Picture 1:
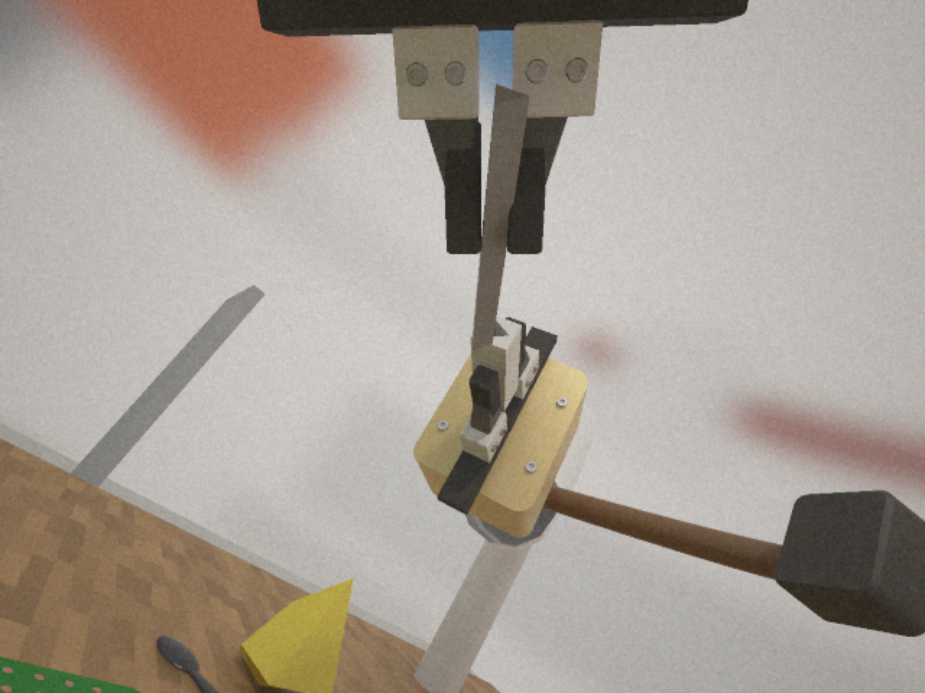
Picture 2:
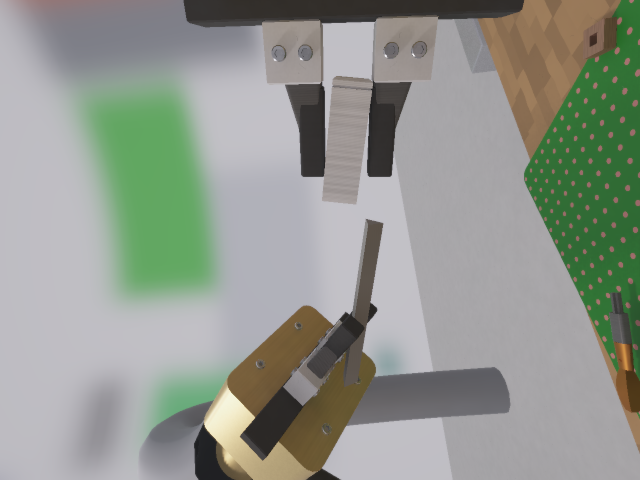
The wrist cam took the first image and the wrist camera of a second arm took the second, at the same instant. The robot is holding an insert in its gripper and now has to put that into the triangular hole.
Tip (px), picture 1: (479, 342)
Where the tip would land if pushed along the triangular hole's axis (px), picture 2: (376, 200)
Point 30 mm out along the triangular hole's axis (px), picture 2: (332, 263)
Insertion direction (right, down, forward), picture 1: [0.05, 0.62, 0.78]
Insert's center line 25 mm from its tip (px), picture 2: (363, 278)
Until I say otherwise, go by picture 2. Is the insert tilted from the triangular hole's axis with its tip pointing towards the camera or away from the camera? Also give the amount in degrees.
6° away
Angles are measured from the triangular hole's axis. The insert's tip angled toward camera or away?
away
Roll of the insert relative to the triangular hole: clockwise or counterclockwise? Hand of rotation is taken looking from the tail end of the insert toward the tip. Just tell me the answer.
Counterclockwise
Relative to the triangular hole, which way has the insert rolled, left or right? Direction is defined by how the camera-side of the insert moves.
Left
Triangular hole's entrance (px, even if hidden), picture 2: (339, 196)
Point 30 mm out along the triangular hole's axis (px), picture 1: (496, 266)
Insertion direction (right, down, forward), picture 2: [0.08, -0.88, -0.46]
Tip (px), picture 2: (372, 222)
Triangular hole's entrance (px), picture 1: (496, 330)
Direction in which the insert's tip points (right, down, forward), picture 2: [0.09, -0.93, -0.37]
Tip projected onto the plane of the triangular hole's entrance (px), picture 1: (479, 359)
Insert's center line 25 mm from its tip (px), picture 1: (484, 290)
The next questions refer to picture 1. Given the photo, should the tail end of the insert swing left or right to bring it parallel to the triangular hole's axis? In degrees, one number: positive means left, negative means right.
5
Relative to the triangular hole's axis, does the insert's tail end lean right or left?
Right
